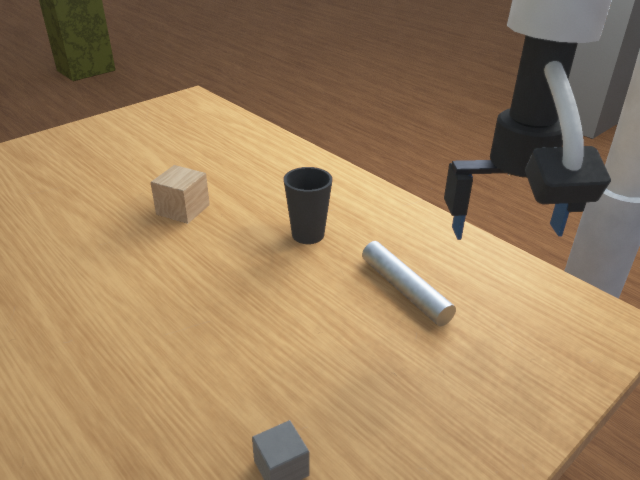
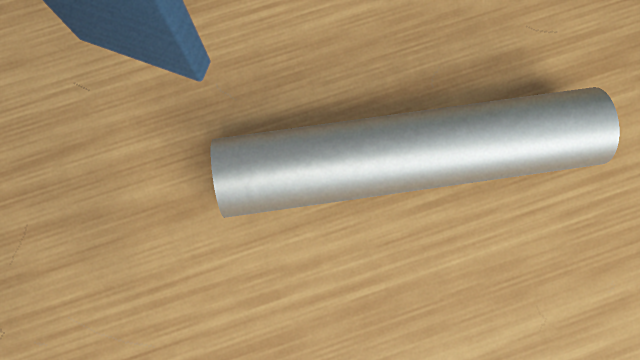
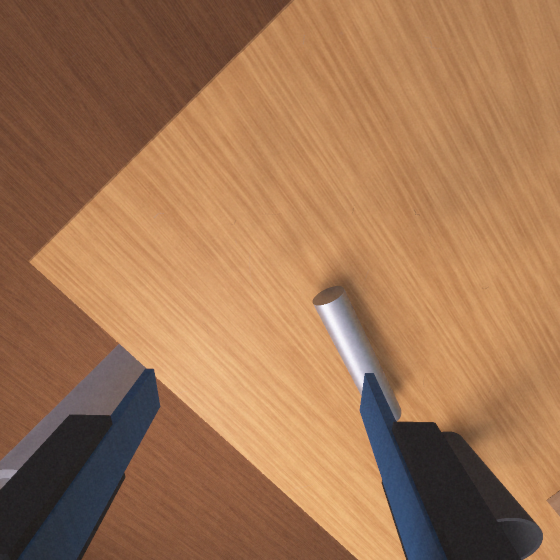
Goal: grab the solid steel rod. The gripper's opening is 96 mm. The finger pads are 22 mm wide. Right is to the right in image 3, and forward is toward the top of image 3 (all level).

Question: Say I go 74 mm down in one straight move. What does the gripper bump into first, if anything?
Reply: Nothing
